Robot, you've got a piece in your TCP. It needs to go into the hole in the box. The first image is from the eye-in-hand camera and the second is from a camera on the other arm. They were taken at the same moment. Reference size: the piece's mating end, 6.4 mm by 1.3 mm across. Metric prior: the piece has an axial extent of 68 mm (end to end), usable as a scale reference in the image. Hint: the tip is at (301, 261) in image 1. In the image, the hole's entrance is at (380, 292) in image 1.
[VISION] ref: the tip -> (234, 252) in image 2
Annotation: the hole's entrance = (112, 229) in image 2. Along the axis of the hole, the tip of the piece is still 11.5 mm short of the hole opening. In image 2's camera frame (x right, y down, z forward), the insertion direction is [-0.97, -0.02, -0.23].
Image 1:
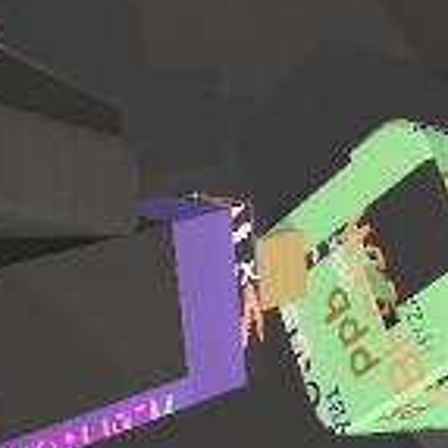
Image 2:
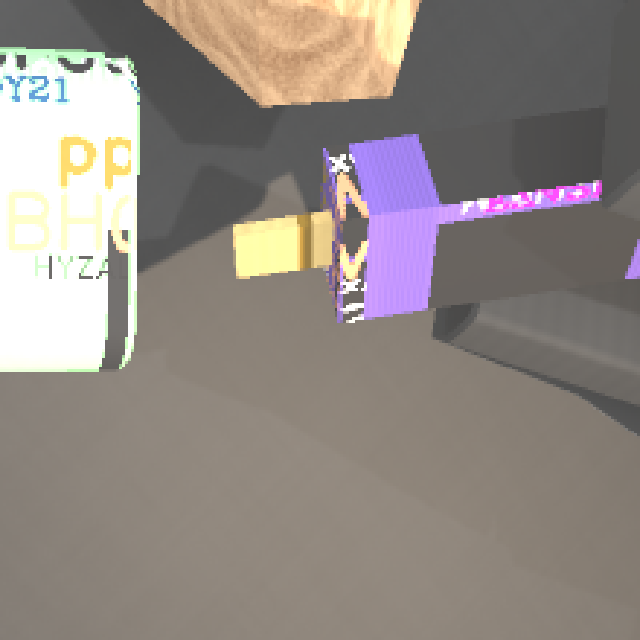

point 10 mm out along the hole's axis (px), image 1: (306, 289)
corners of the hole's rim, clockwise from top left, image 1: (361, 265), (375, 255), (399, 320), (384, 330)
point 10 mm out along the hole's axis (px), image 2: (223, 231)
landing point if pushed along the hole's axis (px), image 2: (108, 251)
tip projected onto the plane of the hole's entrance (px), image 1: (386, 267)
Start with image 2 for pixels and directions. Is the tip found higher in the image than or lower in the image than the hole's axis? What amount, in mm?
lower, 1.9 mm
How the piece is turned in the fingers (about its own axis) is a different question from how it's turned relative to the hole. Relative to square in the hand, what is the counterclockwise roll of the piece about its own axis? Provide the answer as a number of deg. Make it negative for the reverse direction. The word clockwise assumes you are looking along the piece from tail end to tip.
-14
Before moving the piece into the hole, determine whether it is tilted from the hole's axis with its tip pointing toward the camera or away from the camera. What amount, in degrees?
away, 13°
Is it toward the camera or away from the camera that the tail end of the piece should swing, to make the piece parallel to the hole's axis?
away
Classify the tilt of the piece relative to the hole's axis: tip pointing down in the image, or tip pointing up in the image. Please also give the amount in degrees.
down, 9°
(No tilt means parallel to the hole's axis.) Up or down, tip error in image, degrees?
Down 9°
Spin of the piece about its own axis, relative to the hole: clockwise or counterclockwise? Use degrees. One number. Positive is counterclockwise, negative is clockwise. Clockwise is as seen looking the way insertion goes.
-39
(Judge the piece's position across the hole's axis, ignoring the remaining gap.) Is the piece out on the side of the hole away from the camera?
Yes
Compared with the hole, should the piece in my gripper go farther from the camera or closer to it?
It should go closer to the camera.
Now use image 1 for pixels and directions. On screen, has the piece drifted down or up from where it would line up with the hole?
Up
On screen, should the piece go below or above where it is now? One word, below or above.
below
